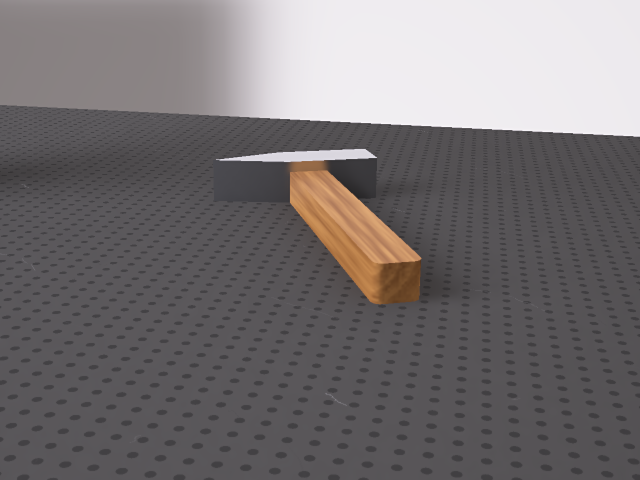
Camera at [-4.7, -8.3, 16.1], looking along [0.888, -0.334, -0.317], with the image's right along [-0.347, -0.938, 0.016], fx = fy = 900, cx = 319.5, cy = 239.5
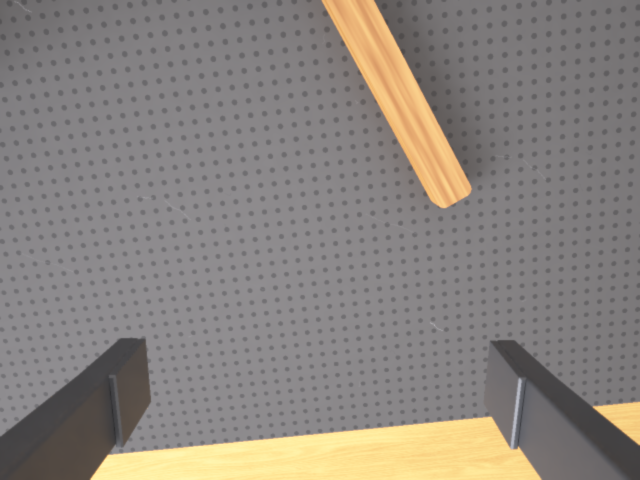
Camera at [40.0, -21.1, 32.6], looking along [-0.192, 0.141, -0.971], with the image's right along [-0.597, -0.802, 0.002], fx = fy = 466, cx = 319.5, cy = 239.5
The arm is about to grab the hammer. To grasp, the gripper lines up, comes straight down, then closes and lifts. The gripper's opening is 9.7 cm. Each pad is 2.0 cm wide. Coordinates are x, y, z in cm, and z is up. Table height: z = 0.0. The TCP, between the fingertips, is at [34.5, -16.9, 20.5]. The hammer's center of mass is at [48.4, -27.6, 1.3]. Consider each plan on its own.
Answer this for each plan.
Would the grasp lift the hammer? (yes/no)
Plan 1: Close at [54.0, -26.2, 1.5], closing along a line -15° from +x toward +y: no
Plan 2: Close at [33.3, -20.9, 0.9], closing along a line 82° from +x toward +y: no
